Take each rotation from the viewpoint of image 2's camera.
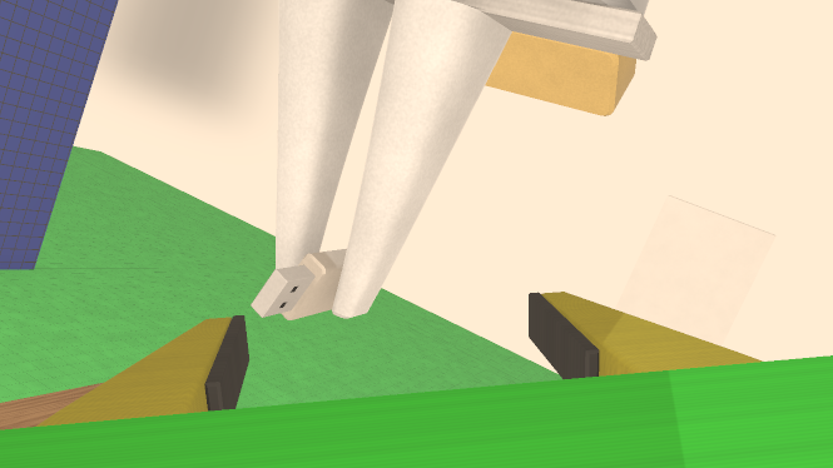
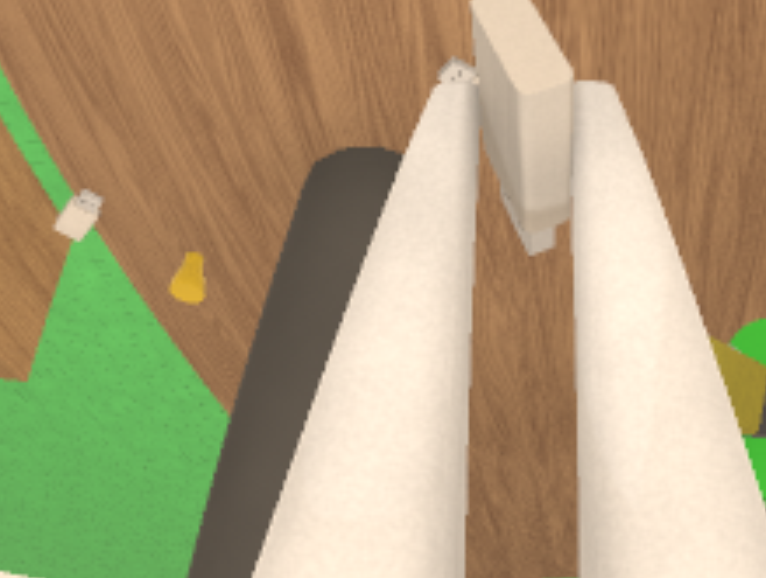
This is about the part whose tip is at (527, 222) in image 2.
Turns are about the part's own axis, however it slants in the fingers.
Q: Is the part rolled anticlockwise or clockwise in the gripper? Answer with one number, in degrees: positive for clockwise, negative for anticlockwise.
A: -23
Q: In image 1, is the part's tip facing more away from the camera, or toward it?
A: toward
